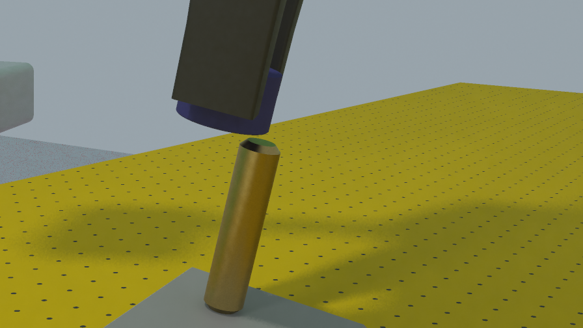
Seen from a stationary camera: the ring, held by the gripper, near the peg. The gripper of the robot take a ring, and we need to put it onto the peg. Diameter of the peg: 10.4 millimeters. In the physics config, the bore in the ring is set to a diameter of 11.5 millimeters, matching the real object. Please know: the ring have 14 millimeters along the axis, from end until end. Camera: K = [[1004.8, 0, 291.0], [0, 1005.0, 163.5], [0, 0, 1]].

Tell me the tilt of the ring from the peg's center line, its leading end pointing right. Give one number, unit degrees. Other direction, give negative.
0
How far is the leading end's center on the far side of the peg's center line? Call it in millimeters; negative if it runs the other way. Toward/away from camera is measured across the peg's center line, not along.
0.5
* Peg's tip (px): (261, 142)
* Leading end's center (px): (222, 120)
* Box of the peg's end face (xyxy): [247, 137, 275, 146]
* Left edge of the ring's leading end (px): (176, 109)
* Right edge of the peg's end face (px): (275, 145)
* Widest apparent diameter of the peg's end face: 29 px
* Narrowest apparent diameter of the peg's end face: 6 px
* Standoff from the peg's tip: 2.9 mm
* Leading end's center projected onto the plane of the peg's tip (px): (219, 132)
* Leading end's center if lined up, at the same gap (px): (264, 131)
